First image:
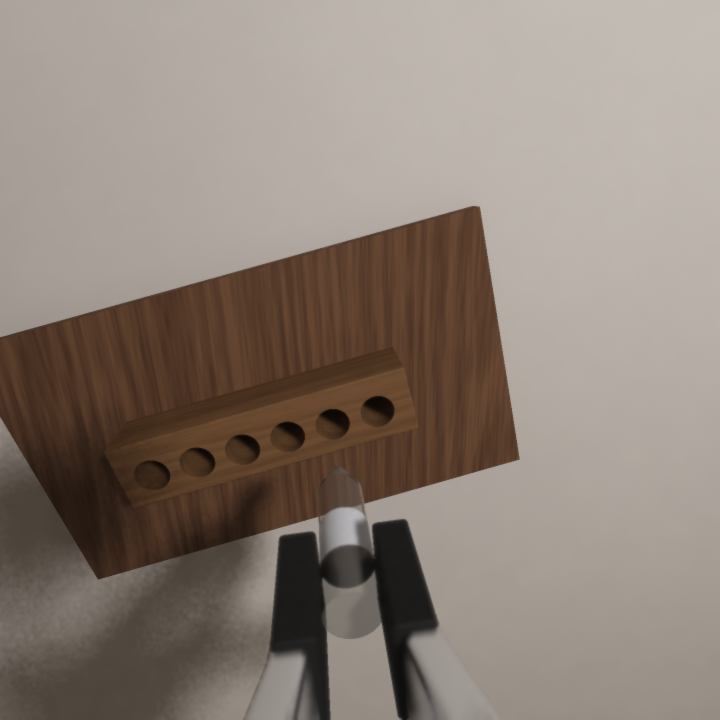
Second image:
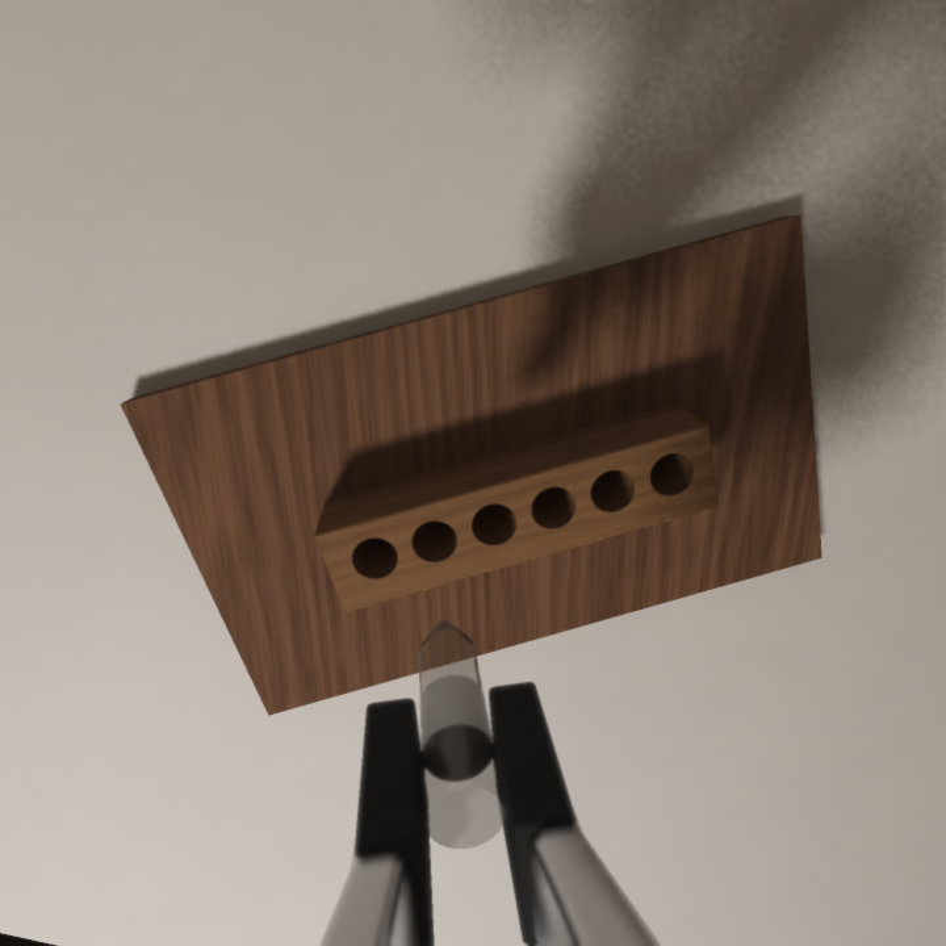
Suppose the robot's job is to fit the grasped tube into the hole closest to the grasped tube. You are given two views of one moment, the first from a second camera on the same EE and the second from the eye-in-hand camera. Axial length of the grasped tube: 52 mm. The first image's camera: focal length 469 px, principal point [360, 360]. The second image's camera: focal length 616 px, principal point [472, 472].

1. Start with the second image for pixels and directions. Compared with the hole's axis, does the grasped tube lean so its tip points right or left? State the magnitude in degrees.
0°

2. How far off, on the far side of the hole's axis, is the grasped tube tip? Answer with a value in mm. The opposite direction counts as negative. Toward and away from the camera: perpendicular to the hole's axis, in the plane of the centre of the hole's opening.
4
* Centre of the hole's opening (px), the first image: [332, 424]
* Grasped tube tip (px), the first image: [337, 470]
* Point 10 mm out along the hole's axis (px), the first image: [334, 437]
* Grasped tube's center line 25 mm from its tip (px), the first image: [343, 525]
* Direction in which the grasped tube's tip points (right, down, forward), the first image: [-0.10, -0.33, 0.94]
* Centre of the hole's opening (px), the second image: [434, 541]
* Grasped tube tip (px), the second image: [444, 625]
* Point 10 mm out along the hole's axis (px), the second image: [436, 558]
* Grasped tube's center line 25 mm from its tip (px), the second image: [452, 698]
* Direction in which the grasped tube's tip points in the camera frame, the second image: [-0.10, -0.33, 0.94]
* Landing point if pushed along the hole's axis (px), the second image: [436, 552]
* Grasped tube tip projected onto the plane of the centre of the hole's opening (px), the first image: [331, 416]

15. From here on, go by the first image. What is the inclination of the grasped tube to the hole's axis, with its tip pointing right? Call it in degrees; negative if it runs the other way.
0
